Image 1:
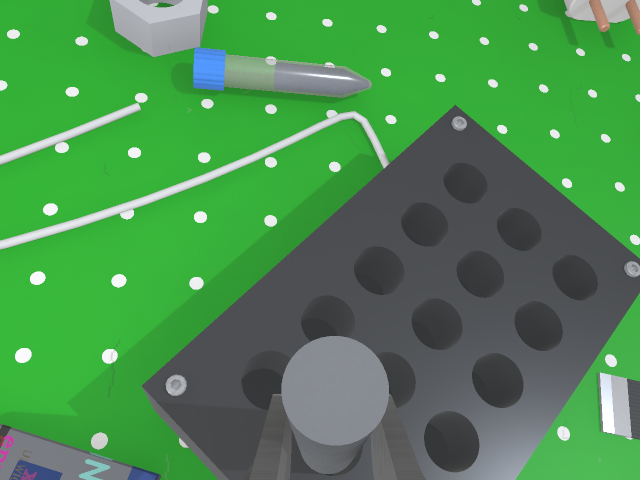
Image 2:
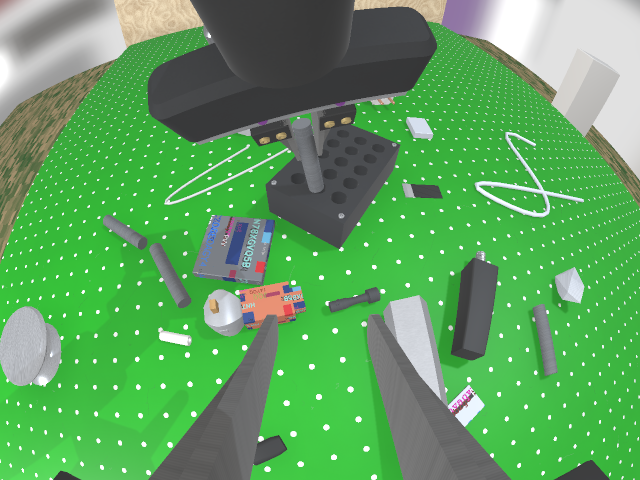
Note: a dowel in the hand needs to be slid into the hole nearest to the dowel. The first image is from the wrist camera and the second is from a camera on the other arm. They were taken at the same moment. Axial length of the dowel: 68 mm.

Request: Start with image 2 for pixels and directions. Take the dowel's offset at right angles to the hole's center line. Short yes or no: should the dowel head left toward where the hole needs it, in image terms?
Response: No

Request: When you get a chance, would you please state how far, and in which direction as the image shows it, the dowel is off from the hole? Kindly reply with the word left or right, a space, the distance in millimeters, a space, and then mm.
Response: left 1 mm

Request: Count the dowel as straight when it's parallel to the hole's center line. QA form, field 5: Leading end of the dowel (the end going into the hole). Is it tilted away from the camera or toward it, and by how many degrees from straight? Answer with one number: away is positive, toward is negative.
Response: 2°

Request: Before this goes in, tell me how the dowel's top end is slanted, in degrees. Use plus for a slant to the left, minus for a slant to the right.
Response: +10°
